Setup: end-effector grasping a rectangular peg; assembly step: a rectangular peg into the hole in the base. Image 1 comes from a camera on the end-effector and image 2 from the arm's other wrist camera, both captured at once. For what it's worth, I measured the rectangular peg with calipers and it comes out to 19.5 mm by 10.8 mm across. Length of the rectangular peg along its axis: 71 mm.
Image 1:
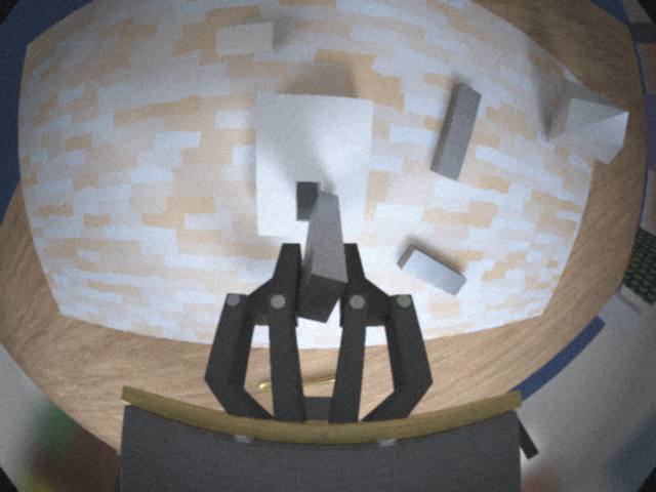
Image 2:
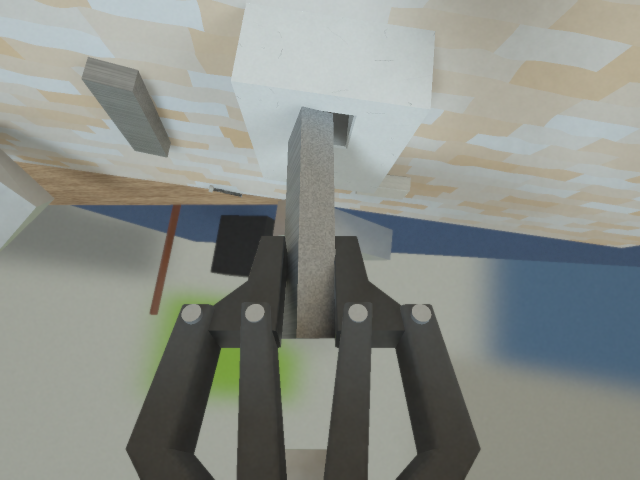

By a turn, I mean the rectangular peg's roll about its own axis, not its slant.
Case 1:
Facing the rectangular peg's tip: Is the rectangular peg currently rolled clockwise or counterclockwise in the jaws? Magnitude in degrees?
Counterclockwise, 18°
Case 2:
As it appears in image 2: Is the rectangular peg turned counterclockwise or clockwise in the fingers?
Clockwise
